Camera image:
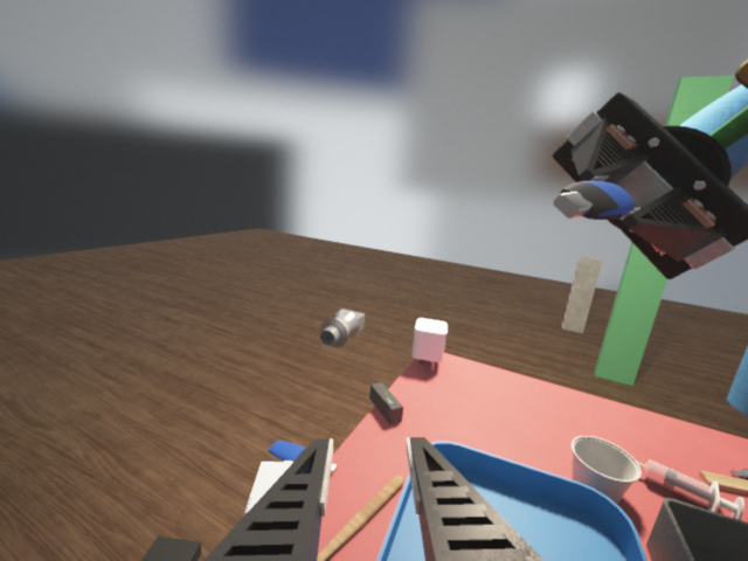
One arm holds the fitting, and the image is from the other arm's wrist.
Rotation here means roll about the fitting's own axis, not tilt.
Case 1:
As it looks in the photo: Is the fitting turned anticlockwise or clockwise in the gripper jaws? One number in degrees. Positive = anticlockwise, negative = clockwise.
7

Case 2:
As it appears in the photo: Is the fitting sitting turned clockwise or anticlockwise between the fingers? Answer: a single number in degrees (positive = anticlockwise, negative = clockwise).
7
